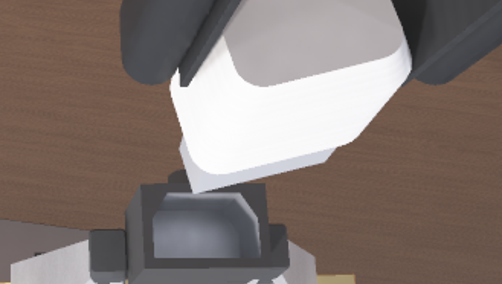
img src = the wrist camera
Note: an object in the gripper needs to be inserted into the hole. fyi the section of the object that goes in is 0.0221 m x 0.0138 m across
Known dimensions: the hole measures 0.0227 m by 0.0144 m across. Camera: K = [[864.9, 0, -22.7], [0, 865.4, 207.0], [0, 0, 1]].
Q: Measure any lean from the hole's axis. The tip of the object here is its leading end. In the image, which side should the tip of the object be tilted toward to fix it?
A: Left

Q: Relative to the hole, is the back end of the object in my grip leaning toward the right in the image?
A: No

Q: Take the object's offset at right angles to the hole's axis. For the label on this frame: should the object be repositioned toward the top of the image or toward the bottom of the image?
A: Bottom

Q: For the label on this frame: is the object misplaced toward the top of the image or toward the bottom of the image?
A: Top

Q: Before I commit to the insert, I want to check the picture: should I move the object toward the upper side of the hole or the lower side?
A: Move it toward the lower side in the picture.

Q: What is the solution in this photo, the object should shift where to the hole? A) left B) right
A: B

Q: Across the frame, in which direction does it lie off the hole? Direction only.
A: left

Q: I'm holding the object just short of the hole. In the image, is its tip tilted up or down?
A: Down

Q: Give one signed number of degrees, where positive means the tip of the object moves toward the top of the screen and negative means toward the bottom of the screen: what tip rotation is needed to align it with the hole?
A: 2

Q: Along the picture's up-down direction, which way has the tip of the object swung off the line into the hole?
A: Downward

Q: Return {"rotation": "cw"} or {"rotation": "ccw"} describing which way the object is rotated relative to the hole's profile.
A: {"rotation": "ccw"}
